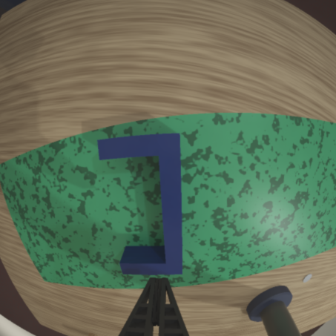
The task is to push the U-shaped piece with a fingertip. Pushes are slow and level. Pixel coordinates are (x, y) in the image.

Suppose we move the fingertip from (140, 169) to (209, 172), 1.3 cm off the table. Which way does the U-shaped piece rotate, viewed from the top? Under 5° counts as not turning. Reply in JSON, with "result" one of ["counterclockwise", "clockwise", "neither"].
{"result": "clockwise"}
